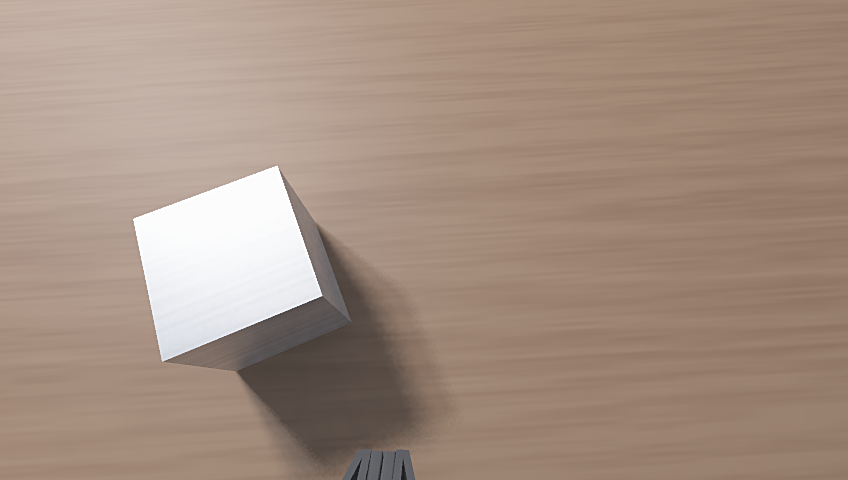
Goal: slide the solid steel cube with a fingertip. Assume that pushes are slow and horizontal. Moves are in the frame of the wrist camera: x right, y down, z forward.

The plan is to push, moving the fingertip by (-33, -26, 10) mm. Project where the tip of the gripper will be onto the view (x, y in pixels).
(245, 328)

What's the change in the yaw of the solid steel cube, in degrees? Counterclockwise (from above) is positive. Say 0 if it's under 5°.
-26
